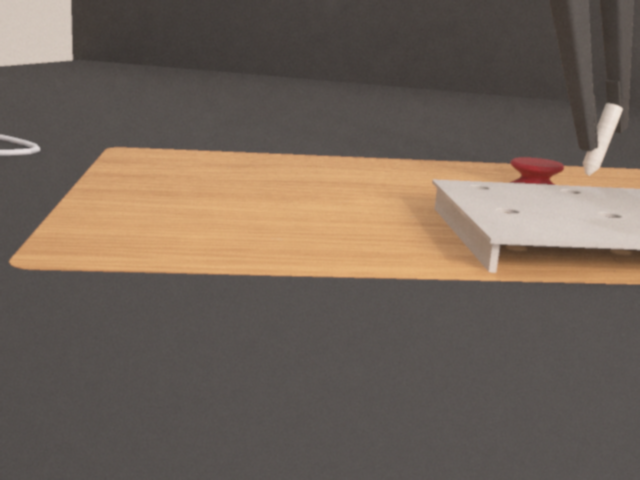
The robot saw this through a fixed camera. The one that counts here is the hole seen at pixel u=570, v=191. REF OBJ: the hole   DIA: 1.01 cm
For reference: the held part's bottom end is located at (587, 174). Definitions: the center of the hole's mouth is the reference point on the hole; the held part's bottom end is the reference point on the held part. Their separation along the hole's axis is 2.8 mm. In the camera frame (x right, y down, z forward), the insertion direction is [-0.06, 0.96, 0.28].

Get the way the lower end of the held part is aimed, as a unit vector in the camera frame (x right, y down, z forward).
[-0.35, 0.93, 0.07]

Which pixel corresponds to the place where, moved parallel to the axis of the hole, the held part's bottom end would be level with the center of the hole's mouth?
(586, 179)

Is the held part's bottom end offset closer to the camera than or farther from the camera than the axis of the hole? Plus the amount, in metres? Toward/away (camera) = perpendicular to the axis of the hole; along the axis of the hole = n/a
Hard to tell from this view: probably between 0.0330 m farther and 0.0450 m farther. I'd look again from closer, or from another side.

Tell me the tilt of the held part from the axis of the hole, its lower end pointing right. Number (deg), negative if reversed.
-12

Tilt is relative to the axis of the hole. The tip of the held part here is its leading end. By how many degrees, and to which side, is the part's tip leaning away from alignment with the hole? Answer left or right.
12 degrees, left

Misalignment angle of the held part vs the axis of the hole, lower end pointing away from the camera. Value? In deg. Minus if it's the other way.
-17

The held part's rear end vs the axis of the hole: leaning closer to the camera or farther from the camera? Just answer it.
farther

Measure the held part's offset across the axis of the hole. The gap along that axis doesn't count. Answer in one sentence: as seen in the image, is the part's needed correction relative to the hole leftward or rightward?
Its needed correction is leftward.

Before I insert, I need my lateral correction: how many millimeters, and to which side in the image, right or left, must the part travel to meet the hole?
7.3 mm, left
